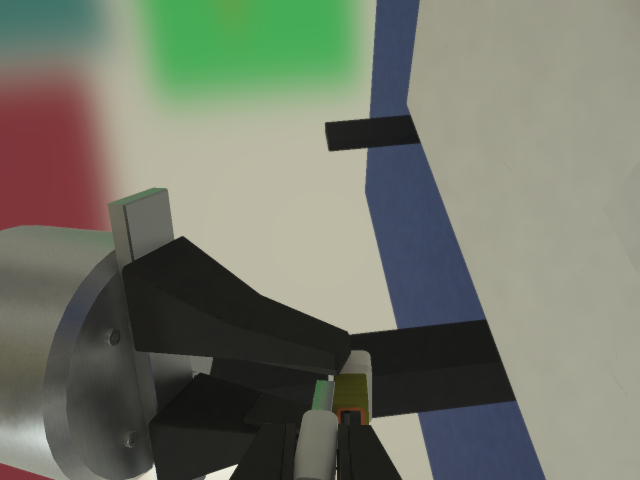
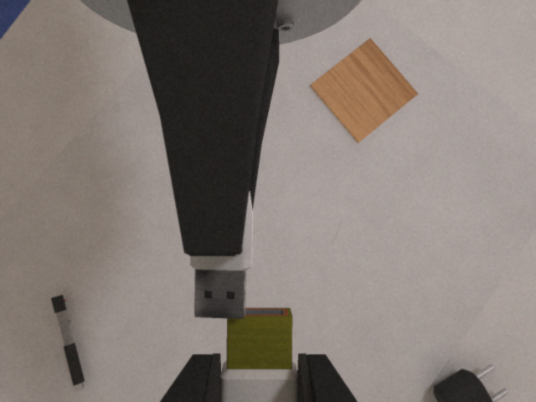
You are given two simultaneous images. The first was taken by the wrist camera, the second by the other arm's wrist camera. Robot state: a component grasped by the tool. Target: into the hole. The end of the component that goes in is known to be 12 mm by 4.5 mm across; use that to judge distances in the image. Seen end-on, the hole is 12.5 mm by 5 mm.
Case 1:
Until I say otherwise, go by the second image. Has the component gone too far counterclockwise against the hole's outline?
No
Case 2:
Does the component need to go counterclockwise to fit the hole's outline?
Yes
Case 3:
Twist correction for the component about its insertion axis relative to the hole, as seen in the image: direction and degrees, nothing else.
counterclockwise 3°
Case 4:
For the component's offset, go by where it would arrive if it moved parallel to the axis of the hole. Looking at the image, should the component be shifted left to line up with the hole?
No
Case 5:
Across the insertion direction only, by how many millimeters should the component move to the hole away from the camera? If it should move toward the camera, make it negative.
+5.6 mm
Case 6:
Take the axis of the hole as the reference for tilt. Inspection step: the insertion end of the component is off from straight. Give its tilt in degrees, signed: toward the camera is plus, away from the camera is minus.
-3°
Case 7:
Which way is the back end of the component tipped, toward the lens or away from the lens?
Toward the lens
